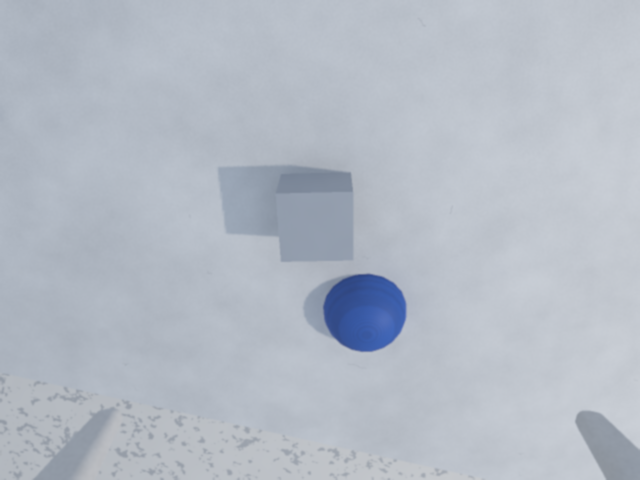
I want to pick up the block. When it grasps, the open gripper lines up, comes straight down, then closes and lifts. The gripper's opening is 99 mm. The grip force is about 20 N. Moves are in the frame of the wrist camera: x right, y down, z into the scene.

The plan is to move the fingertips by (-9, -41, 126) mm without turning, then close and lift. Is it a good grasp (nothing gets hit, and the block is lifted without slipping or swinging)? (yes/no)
no

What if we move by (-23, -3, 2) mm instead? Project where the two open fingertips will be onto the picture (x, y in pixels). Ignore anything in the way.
(20, 398) and (465, 400)
